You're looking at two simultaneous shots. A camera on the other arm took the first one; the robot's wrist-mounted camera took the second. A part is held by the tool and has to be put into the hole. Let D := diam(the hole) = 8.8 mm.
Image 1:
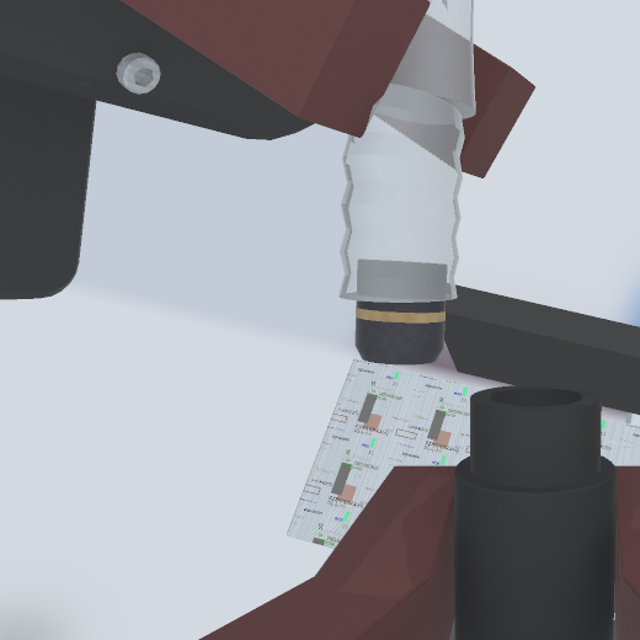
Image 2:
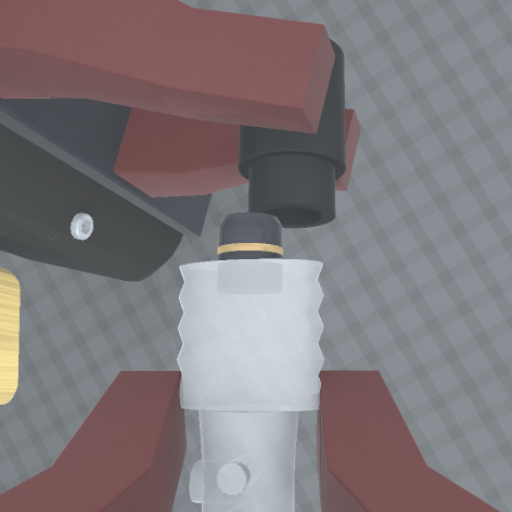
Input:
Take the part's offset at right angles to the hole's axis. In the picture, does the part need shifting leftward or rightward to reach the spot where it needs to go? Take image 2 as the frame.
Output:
It needs shifting rightward.
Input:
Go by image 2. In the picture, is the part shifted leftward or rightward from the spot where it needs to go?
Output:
It's shifted leftward.
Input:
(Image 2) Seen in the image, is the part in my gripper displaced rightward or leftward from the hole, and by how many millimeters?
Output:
Leftward, 5 mm
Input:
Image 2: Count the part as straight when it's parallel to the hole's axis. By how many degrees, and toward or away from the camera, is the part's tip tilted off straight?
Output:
3 degrees, toward the camera.
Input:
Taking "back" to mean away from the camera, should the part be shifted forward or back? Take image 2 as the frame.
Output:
back
